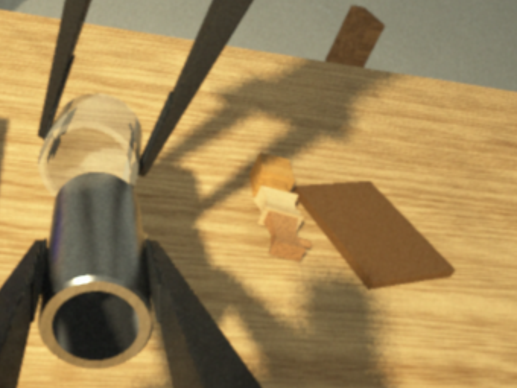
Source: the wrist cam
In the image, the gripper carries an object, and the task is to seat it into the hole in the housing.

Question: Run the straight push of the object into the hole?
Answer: No. Tilt the object's rear end 7.6° to the left, pivoting on its tip. Move the object 8 mm to the left and 7 mm nearer to the camera. Then push it straight in.
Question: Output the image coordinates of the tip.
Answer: [96, 210]
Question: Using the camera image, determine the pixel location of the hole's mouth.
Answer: [87, 168]
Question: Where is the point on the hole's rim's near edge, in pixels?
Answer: [97, 131]
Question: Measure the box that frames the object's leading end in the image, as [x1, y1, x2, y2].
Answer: [53, 171, 139, 246]
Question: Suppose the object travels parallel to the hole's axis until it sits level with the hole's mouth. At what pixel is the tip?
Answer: [101, 189]
